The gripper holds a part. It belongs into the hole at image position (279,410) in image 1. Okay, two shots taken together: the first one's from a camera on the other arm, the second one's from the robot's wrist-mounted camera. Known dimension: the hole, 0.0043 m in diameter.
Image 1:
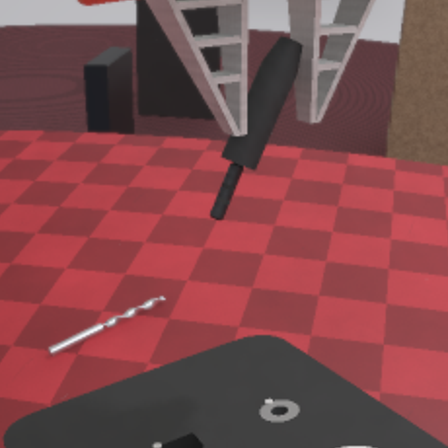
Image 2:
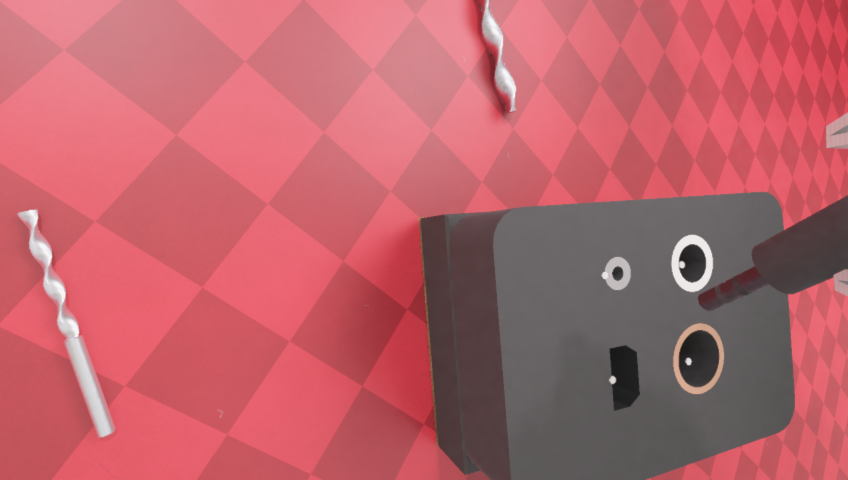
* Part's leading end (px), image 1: (215,218)
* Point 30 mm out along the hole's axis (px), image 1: (268,295)
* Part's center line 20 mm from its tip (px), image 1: (247,140)
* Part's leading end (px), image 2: (704,303)
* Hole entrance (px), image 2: (617,273)
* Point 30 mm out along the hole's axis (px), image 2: (717,281)
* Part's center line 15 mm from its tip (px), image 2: (781,265)
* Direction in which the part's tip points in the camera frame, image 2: [-0.30, 0.51, 0.81]
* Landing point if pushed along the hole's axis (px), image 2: (556,284)
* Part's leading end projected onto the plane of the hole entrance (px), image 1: (233,376)

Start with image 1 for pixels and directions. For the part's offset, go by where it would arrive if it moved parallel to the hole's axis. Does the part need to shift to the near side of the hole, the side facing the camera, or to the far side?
near

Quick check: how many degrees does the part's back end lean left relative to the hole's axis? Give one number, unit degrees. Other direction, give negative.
-27

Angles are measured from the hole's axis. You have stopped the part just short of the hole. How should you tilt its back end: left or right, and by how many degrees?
Left, 27°

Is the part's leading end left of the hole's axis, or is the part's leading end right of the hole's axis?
Left

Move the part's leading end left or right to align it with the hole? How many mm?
10.4 mm right

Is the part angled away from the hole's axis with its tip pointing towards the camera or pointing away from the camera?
Towards

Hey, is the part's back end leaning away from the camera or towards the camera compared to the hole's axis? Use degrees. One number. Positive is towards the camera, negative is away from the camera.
-12

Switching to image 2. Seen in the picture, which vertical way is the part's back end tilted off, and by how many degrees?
Up, 30°

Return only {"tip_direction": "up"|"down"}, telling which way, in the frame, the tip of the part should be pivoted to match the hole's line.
{"tip_direction": "up"}
